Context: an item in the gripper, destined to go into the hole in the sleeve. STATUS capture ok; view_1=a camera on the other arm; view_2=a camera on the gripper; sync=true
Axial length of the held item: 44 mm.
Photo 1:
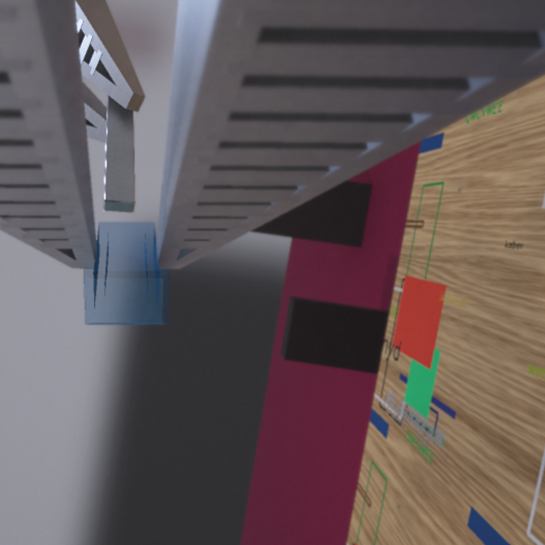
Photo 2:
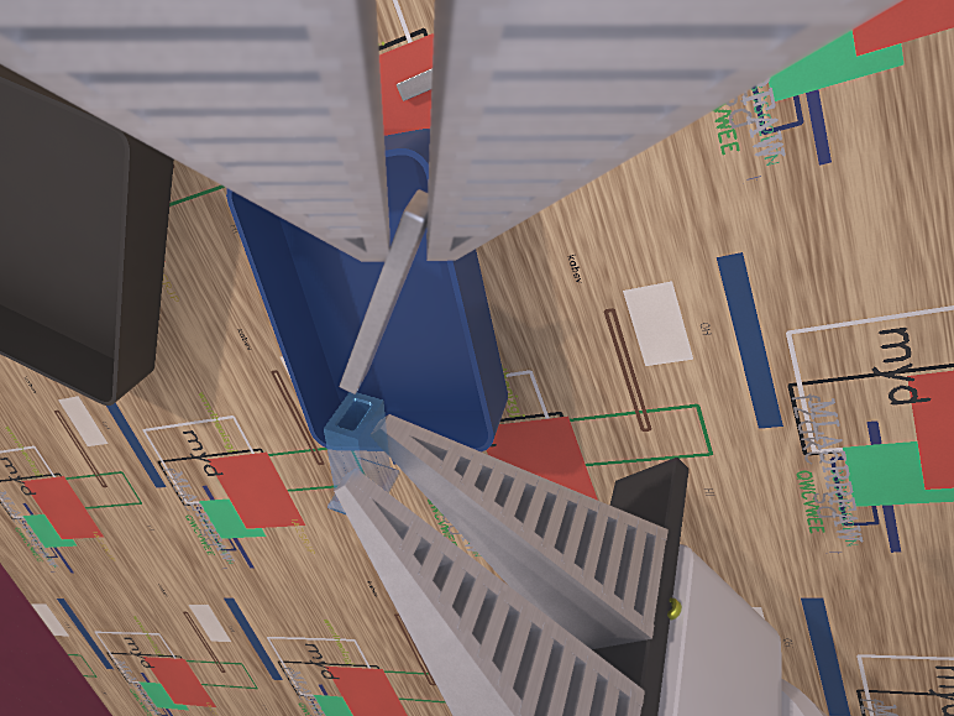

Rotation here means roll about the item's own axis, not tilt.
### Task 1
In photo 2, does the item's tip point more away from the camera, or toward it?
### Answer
away
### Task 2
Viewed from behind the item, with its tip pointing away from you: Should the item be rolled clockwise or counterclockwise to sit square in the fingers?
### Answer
counterclockwise
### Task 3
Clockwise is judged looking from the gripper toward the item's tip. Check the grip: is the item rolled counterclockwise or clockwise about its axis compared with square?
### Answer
clockwise
